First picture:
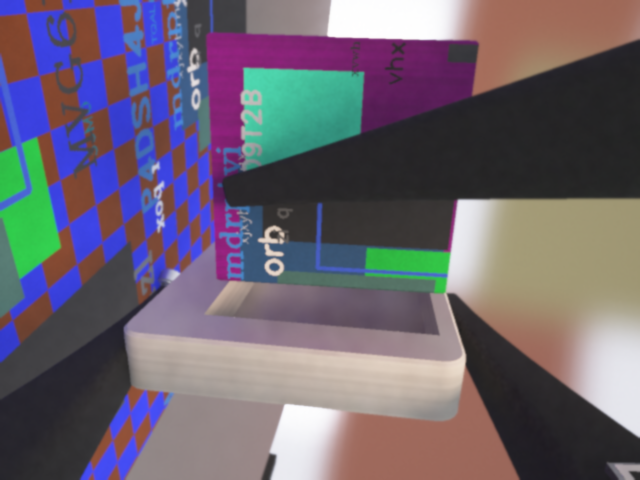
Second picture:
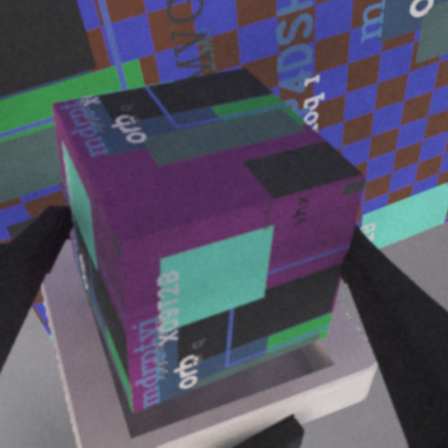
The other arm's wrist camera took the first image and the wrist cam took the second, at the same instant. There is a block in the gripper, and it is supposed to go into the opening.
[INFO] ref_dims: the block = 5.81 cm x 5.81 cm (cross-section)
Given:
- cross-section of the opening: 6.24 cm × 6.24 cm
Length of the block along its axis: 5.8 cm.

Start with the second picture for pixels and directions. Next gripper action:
Turn the block 2.7° clockwise, as seen from its back end. Move the block 2.0 mm right and 1.9 mm to the far side. Then push it straight in.

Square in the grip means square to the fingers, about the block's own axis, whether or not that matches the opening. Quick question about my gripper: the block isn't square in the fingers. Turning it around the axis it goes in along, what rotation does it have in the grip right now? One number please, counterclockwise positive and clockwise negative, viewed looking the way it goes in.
25.6°

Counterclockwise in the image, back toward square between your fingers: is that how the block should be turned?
No
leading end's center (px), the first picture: [334, 250]
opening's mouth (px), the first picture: [330, 279]
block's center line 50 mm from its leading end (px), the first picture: [342, 79]
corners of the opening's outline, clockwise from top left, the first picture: [259, 242], [420, 254], [439, 335], [203, 314]
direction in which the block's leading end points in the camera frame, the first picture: [-0.03, 0.94, 0.33]
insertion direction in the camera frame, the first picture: [-0.03, 0.94, 0.33]
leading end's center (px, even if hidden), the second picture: [192, 296]
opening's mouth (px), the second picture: [198, 315]
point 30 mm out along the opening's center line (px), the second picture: [201, 247]
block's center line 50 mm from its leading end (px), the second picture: [196, 163]
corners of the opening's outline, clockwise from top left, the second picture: [79, 272], [245, 230], [335, 364], [130, 438]
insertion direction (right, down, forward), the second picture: [-0.04, 0.80, 0.59]
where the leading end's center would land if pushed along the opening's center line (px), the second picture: [192, 320]
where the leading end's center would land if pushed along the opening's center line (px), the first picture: [332, 282]

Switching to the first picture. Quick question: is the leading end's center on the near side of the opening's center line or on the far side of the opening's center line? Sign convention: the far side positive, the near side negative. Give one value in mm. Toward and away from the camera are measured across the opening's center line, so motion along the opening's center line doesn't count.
-2.6
